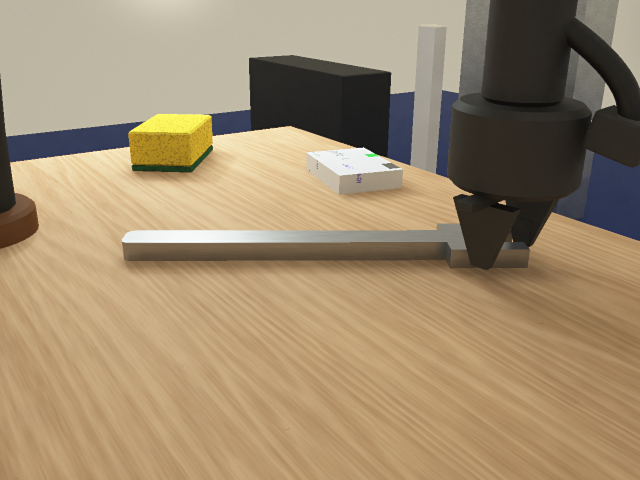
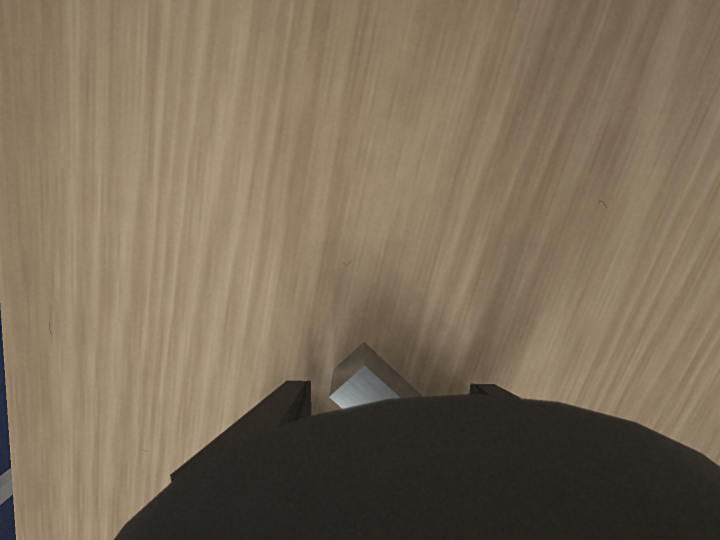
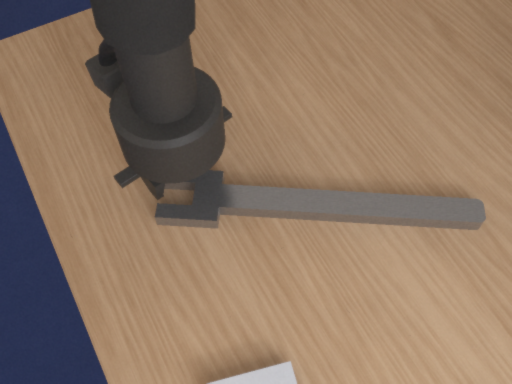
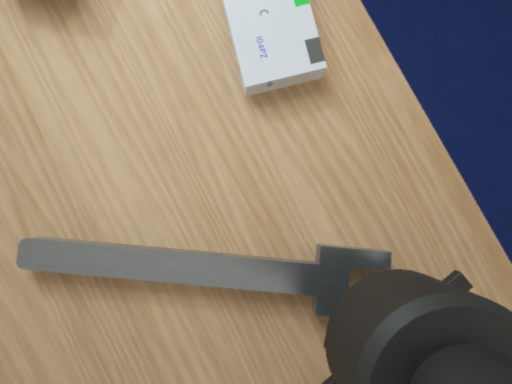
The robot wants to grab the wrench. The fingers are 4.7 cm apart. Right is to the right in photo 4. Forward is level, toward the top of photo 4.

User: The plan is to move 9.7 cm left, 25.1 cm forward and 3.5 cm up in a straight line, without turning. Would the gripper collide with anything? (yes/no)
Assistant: yes
